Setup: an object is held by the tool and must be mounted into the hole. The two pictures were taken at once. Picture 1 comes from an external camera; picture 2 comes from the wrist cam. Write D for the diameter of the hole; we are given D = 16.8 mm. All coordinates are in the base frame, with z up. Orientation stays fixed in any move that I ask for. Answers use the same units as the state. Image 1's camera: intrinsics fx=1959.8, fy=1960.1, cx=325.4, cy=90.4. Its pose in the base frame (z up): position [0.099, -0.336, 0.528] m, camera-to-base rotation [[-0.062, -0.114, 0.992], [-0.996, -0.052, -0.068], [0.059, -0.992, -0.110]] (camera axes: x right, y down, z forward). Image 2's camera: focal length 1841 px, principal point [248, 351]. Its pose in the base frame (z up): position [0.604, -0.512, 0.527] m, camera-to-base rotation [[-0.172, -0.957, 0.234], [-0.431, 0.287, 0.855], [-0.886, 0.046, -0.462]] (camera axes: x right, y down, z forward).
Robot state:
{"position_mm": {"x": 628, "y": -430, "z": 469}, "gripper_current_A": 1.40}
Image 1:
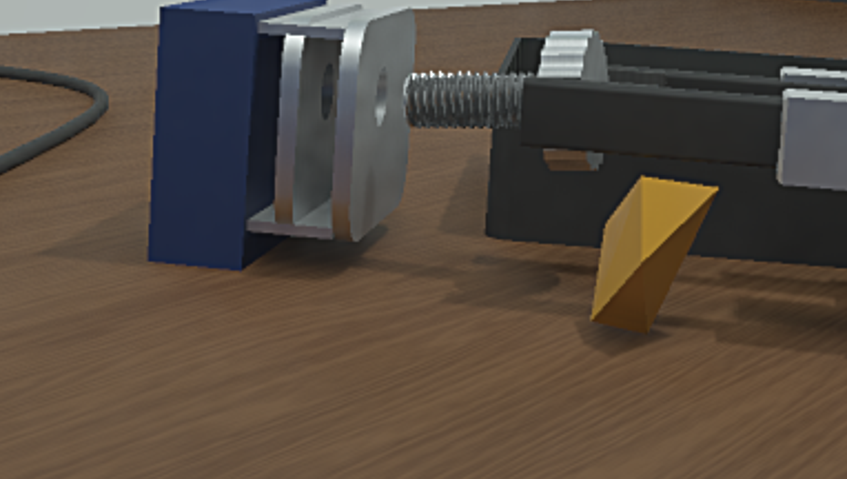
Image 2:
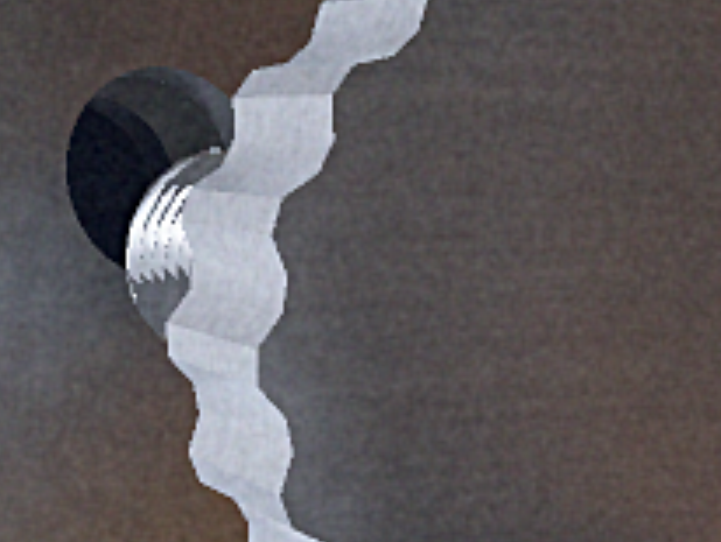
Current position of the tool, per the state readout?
{"x": 628, "y": -430, "z": 469}
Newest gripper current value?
1.40 A
